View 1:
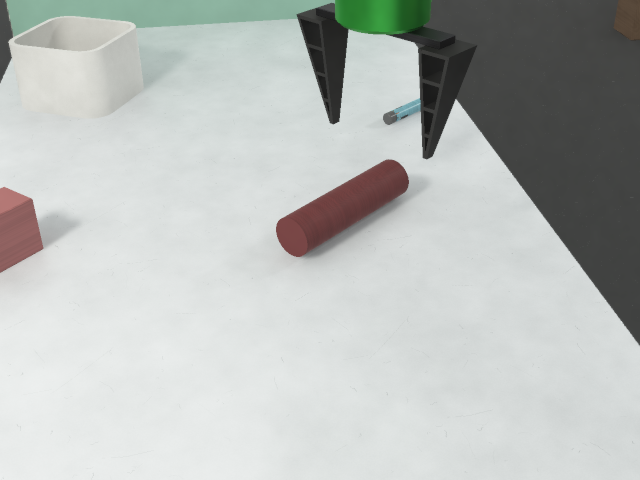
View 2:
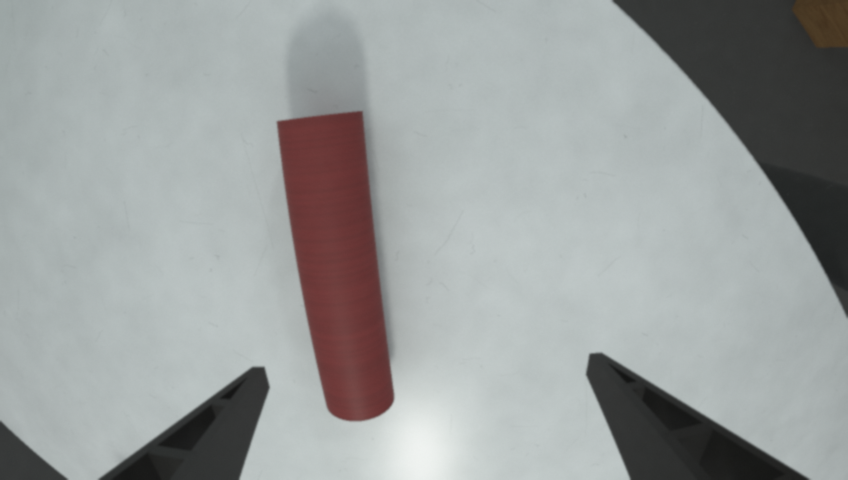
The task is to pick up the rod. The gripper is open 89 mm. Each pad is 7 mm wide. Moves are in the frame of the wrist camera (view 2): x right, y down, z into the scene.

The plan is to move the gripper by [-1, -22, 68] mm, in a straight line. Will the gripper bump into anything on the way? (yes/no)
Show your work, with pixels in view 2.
Path of the gripper's tip: [427, 376] to [423, 275]
Height above the table: 90 mm to 18 mm
After 60 mm, a finger hits the rod at [310, 282].
Answer: yes

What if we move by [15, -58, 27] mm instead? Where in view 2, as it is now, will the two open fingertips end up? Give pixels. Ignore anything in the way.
[335, 180] and [599, 172]

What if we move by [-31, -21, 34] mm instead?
[219, 287] and [466, 280]

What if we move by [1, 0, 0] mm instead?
[272, 377] and [591, 363]
